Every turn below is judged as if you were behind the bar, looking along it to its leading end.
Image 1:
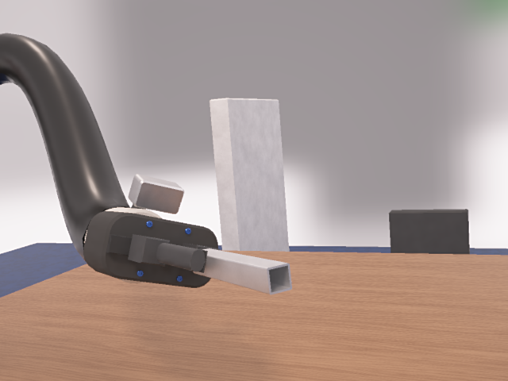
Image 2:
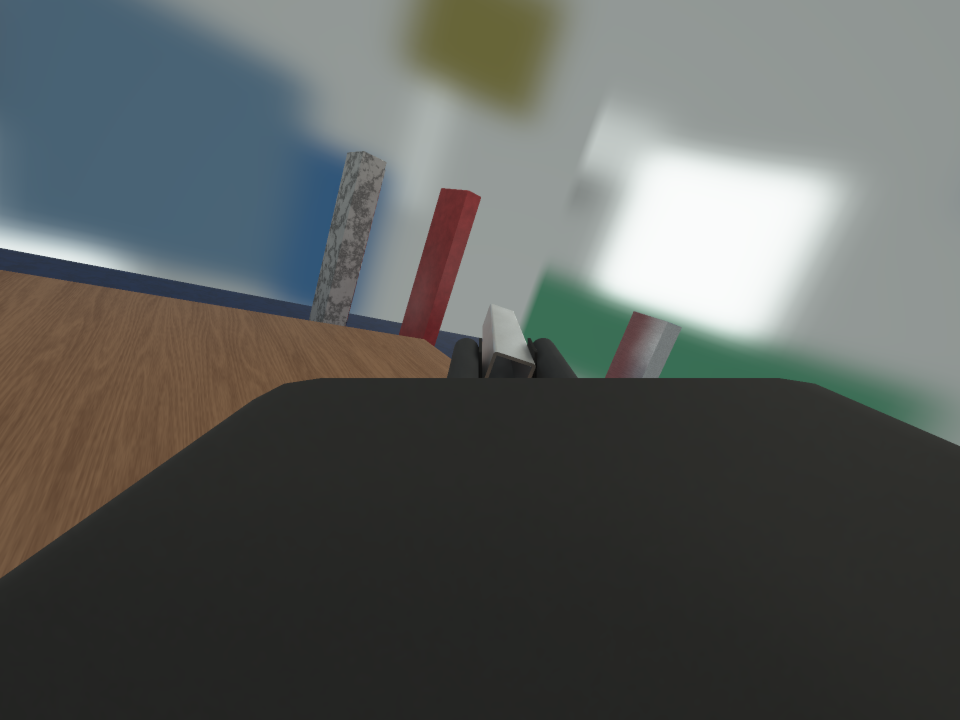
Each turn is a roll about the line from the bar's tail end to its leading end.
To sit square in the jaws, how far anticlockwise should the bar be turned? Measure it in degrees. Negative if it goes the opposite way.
19
